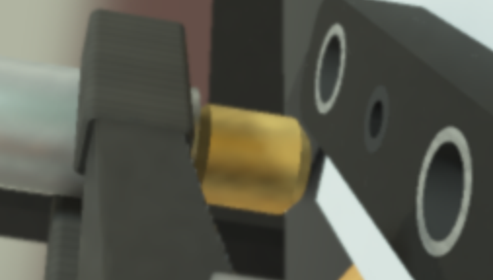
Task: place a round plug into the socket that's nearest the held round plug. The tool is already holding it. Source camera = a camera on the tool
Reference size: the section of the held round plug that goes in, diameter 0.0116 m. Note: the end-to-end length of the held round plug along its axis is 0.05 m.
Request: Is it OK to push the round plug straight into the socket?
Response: Yes. It's lined up and straight, so slide it straight in.
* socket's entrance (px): [442, 191]
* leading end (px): [300, 168]
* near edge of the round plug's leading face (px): [309, 169]
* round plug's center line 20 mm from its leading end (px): [136, 142]
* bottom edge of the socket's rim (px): [436, 241]
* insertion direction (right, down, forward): [0.99, 0.16, 0.07]
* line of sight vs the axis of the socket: 68°
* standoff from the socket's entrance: 17.7 mm
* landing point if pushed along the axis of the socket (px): [442, 190]
